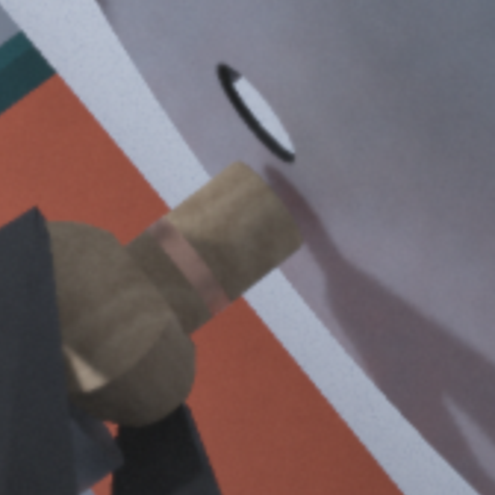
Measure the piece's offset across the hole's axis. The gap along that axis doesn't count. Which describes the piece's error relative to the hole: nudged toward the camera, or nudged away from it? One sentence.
It's nudged away from the camera.

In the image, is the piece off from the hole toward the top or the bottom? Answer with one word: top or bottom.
bottom

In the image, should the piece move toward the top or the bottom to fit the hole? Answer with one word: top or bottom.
top
